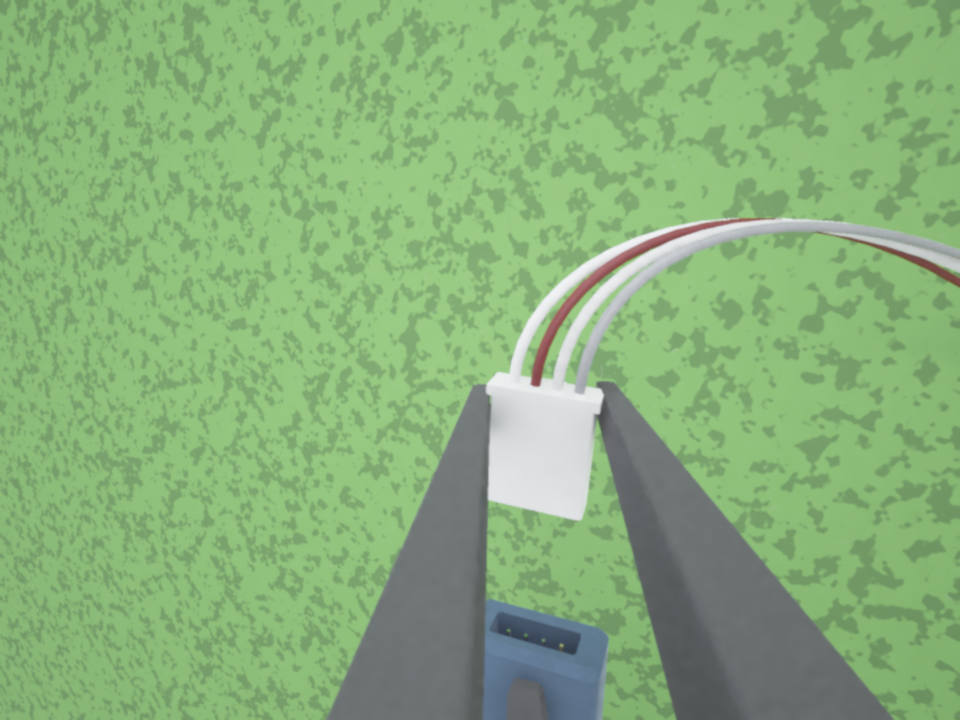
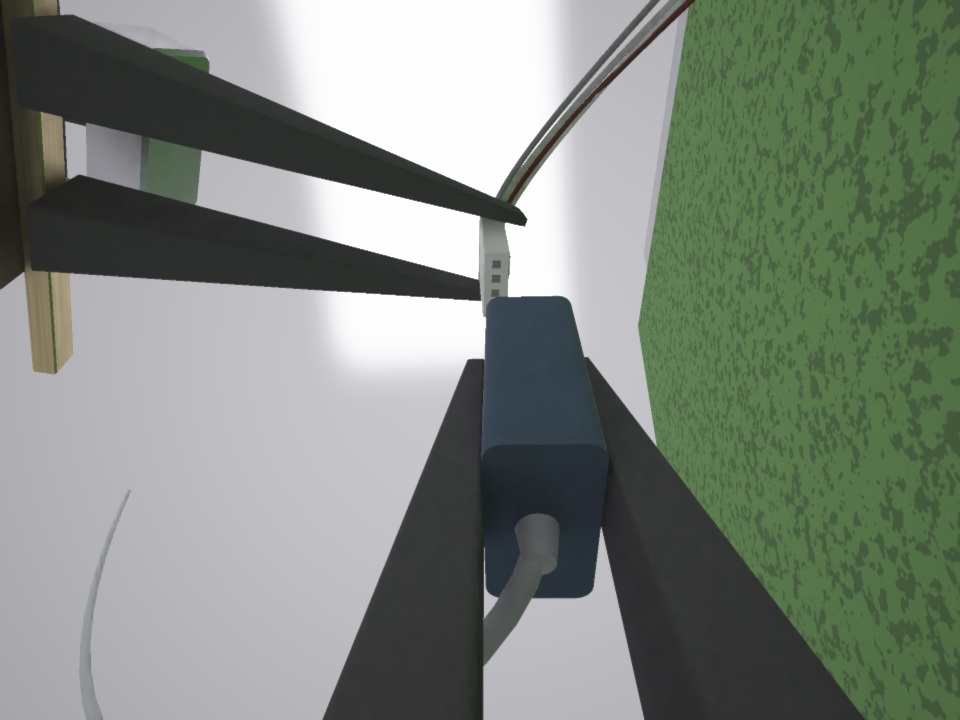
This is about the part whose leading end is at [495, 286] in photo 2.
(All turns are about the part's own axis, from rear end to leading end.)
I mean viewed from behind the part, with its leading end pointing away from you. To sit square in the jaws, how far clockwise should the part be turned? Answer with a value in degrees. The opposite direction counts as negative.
-16
